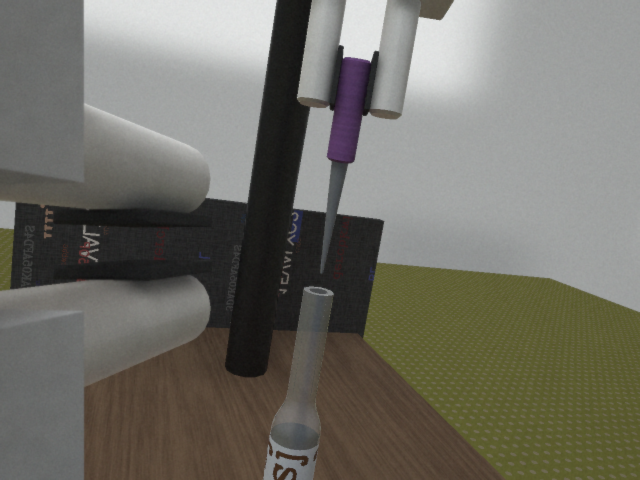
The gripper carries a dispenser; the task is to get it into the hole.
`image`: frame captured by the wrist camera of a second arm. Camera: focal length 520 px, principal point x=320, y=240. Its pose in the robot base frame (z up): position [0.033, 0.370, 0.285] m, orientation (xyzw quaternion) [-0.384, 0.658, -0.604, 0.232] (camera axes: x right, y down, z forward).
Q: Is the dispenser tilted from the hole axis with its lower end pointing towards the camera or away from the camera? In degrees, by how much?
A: away, 7.0°
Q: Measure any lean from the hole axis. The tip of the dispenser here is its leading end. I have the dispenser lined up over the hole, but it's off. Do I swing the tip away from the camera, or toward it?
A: Toward the camera.
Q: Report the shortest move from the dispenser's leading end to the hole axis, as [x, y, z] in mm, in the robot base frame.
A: [2.0, -1.9, 0.0]
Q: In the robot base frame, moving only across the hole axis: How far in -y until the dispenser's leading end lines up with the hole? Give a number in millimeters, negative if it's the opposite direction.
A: 1.9
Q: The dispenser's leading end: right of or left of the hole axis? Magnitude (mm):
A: left, 0.1 mm
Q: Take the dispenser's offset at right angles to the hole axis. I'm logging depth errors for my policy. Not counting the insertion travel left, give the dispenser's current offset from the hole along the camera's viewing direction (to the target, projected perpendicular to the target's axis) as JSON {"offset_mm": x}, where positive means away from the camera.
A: {"offset_mm": -2.8}
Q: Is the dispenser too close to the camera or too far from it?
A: Too close
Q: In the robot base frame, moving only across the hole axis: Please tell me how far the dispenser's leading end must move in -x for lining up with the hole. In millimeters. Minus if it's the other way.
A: -2.0
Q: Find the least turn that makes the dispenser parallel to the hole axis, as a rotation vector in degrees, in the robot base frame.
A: [4, 5, 0]
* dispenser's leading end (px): x=321, y=272
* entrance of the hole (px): x=318, y=291
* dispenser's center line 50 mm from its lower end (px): x=341, y=155
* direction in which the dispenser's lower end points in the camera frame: [-0.16, 0.95, 0.28]
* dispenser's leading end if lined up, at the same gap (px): x=322, y=271
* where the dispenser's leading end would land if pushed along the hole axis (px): x=318, y=292
